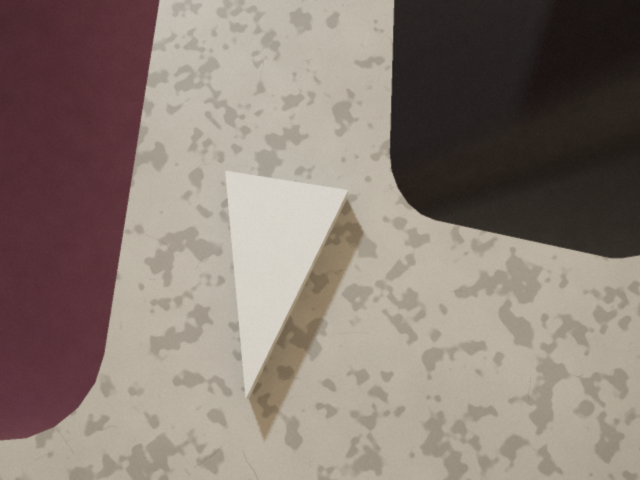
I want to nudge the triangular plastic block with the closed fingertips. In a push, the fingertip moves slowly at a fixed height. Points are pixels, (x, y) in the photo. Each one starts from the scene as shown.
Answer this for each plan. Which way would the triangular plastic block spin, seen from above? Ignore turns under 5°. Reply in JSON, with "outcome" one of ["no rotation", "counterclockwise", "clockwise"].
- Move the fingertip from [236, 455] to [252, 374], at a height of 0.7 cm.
{"outcome": "no rotation"}
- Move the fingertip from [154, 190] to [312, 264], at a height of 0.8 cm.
{"outcome": "clockwise"}
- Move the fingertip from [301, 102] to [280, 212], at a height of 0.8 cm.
{"outcome": "no rotation"}
